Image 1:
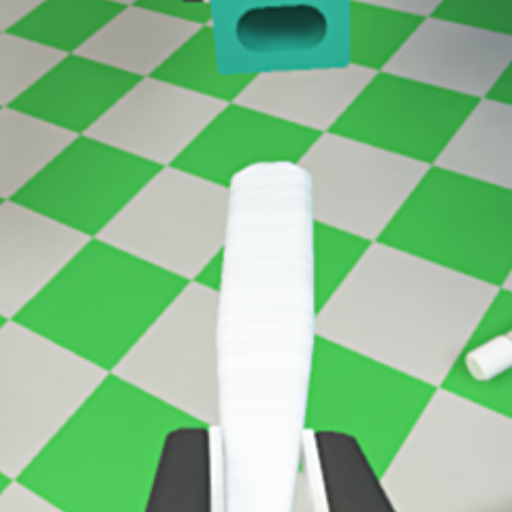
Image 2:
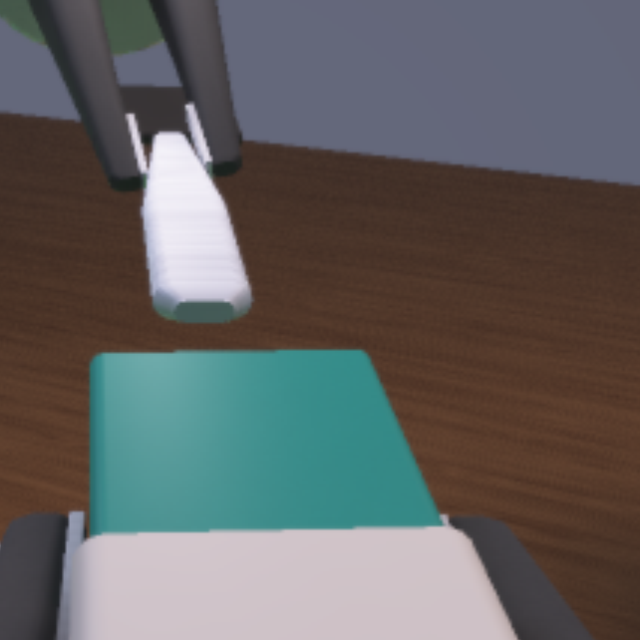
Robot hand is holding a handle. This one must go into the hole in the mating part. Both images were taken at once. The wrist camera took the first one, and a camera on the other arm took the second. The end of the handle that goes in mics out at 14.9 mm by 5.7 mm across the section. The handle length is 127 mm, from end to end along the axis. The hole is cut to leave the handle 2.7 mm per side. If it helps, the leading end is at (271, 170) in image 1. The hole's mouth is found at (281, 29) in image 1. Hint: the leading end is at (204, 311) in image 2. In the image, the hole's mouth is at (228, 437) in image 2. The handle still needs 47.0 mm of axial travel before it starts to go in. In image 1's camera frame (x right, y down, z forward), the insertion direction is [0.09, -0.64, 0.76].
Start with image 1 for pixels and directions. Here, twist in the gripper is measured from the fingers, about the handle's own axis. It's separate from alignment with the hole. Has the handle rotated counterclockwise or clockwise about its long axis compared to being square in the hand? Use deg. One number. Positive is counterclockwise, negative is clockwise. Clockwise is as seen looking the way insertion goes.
+9
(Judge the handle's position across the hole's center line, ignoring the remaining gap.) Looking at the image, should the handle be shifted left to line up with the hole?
No
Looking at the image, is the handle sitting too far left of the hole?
Yes
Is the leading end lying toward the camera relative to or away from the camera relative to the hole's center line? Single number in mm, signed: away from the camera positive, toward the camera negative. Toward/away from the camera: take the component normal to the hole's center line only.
+5.8
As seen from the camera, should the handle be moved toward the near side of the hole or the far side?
near
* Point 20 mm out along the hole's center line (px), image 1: (279, 72)
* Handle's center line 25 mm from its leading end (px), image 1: (268, 255)
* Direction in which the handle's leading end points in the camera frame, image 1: [0.09, -0.64, 0.76]
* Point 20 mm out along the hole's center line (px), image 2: (212, 357)
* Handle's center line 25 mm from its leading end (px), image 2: (192, 249)
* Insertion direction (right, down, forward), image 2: [0.05, 0.42, -0.91]
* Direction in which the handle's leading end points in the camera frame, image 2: [0.05, 0.42, -0.91]
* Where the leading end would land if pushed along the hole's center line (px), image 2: (238, 481)
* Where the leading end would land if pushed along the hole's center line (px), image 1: (276, 52)
